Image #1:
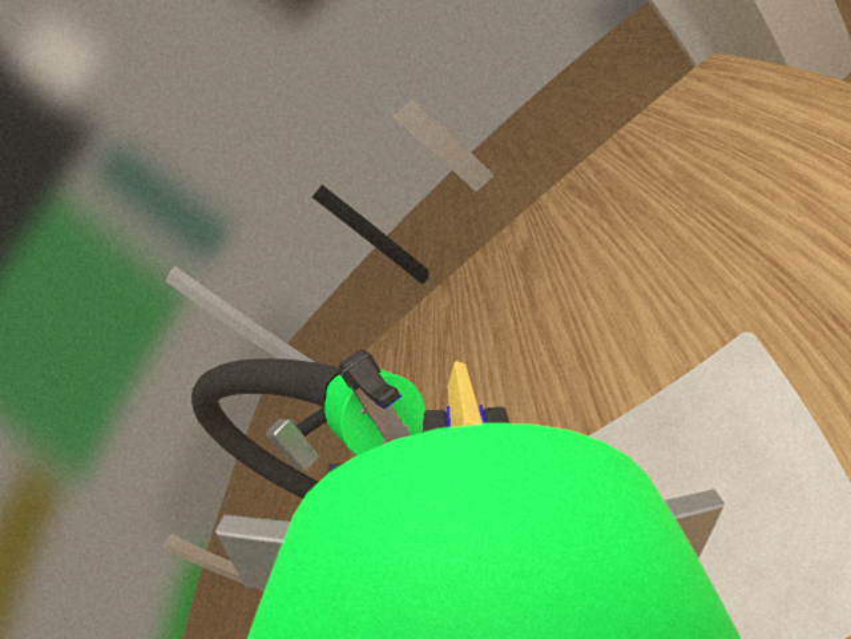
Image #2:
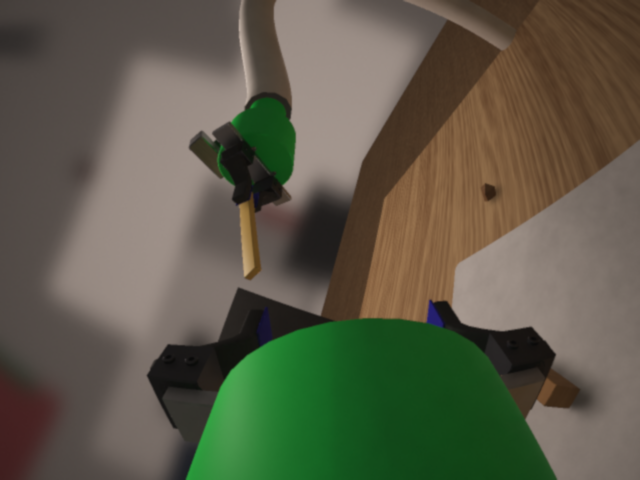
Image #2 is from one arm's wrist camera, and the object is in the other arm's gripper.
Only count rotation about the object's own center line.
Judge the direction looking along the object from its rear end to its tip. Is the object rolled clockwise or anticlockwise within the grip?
clockwise

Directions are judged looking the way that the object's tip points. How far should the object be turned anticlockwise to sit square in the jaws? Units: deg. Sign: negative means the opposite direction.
17.8
